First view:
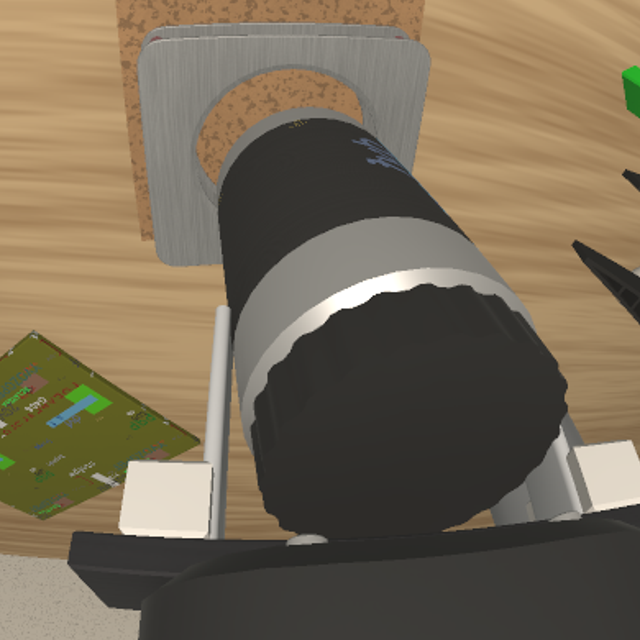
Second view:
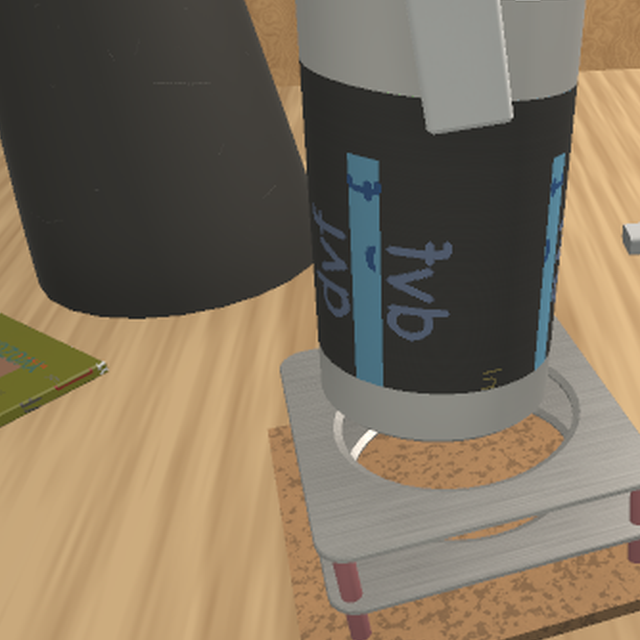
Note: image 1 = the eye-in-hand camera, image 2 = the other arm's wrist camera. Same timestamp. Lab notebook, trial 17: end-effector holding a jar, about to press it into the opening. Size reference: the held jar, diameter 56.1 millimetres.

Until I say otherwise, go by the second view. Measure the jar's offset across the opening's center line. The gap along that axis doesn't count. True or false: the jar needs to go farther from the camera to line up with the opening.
True
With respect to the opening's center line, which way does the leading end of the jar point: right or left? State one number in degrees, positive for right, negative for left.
-6.9
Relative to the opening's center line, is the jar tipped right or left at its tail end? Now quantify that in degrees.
right, 6.9 degrees
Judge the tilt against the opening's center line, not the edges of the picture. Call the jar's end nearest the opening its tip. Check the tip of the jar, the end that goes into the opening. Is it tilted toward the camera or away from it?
Toward the camera
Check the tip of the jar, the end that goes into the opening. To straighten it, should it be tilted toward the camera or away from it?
Away from it
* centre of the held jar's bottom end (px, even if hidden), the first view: x=304, y=190
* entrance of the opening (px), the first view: x=289, y=158
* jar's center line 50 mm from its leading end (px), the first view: x=342, y=272
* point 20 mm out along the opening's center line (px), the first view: x=300, y=188
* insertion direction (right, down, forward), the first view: [-0.13, -0.67, 0.73]
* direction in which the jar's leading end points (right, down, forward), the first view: [-0.12, -0.57, 0.81]
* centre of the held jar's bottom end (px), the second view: x=436, y=383
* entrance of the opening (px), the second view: x=458, y=411
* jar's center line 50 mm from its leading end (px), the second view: x=439, y=192
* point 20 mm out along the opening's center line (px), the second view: x=451, y=348
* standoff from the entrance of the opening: 12.3 mm
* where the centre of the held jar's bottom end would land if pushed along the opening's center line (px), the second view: x=440, y=422
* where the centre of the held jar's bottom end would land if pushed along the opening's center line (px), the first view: x=297, y=172
